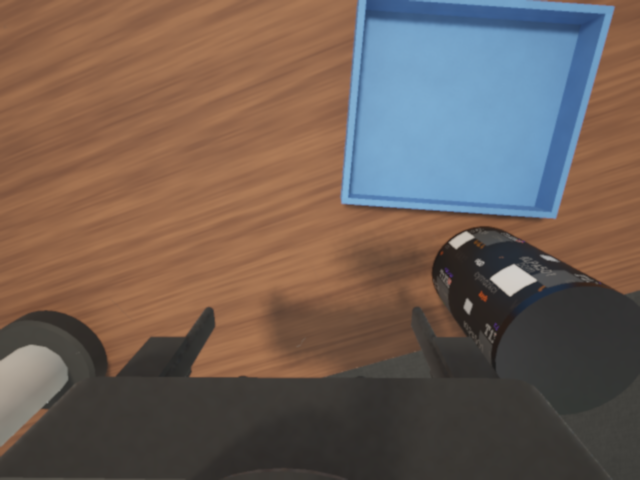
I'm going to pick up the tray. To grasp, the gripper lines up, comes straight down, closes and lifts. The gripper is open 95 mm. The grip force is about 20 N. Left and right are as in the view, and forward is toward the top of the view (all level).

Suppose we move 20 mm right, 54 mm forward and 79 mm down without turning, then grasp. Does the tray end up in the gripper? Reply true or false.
false
